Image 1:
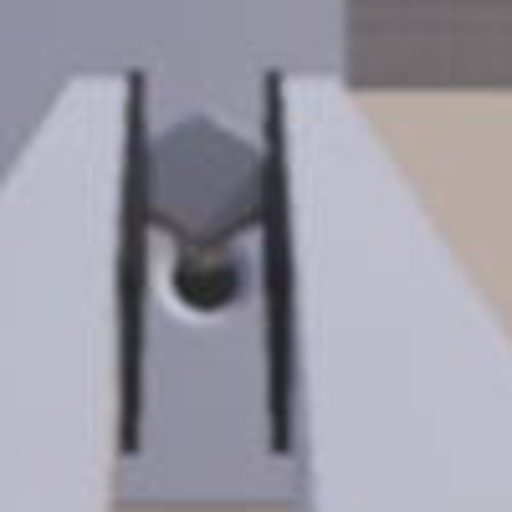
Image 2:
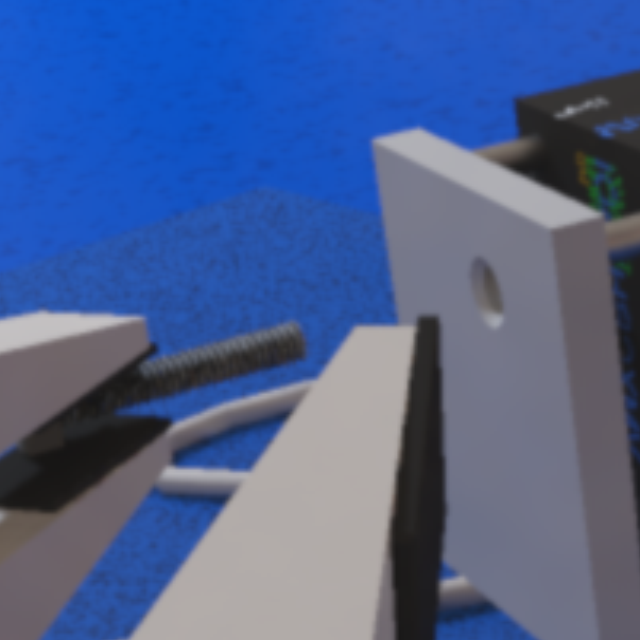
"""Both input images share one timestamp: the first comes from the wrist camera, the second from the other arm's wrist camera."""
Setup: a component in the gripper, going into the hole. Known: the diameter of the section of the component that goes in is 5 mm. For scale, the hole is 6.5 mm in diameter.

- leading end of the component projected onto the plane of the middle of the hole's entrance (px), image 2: (484, 291)
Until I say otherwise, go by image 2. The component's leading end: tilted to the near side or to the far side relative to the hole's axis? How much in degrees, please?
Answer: 0°
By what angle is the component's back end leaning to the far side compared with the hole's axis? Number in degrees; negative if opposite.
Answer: 0
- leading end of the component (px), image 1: (204, 238)
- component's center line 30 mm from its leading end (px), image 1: (204, 186)
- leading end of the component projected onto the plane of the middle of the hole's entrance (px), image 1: (204, 269)
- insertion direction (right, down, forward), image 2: [0.88, -0.27, 0.39]
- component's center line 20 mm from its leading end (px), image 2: (135, 385)
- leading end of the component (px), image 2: (299, 340)
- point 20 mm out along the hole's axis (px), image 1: (205, 252)
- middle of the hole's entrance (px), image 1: (204, 277)
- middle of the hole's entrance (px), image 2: (486, 292)
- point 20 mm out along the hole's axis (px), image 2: (332, 333)
